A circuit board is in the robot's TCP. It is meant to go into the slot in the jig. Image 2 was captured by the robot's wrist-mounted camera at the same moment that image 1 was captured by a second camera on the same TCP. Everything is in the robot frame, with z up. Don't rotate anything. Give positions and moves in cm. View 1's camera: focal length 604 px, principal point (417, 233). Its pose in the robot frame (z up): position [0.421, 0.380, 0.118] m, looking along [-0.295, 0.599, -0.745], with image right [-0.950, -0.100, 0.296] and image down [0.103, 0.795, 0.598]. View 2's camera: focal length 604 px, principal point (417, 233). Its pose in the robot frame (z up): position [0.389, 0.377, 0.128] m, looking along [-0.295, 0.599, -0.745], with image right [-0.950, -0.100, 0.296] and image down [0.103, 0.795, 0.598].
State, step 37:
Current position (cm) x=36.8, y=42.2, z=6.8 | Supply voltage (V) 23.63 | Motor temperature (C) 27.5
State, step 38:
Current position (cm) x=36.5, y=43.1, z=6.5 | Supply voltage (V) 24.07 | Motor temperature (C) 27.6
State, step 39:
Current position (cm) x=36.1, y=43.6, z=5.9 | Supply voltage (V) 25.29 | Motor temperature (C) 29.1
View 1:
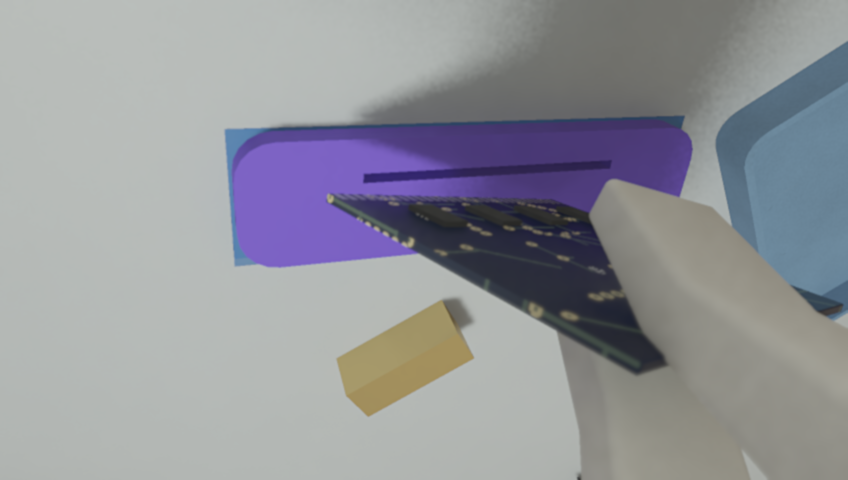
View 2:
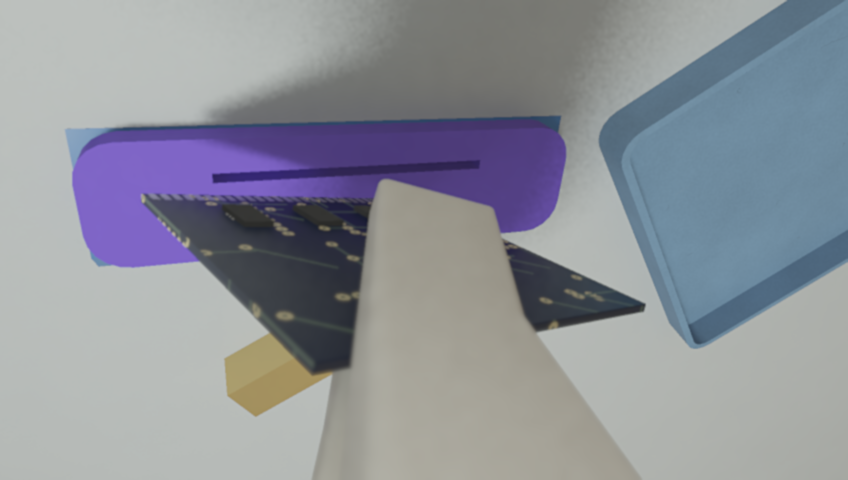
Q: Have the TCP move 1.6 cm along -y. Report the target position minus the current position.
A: x=0.0, y=-1.6, z=0.0
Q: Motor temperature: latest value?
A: 29.1 C
